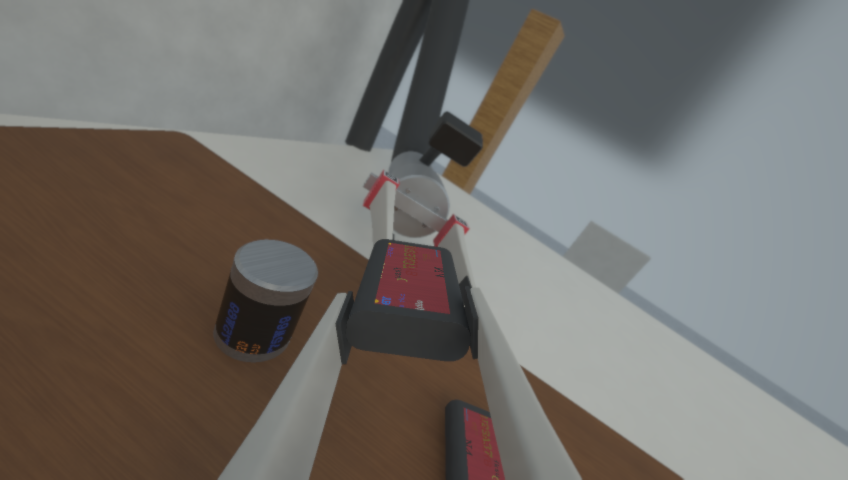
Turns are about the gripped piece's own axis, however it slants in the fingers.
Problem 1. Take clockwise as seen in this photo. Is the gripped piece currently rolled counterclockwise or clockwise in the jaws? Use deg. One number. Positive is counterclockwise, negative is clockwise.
-12

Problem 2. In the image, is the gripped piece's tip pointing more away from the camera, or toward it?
away
